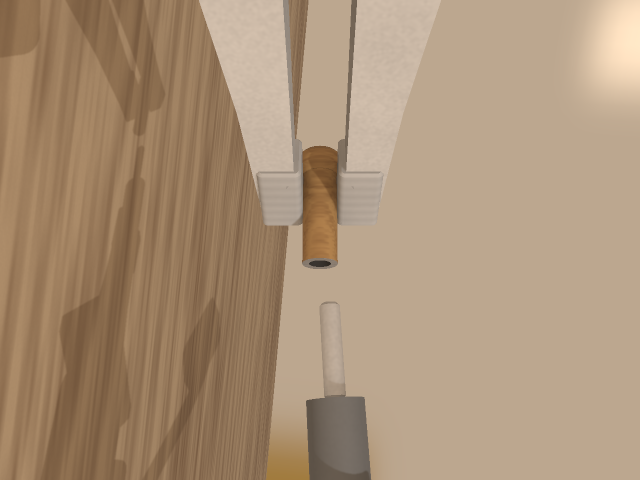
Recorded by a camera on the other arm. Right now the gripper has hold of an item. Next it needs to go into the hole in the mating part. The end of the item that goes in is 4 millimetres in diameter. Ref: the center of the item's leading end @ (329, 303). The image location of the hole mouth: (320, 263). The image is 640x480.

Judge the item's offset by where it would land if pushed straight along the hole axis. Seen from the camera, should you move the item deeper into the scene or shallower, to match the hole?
Shallower
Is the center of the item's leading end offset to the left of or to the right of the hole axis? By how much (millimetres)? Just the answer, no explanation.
2 mm right
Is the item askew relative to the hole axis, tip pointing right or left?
Left
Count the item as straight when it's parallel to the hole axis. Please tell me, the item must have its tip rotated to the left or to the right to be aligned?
To the right.
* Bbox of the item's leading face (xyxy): [322, 301, 336, 304]
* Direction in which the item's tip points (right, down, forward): [-0.05, -0.94, 0.35]
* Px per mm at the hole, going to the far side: 1.6
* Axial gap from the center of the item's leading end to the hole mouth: 7 mm
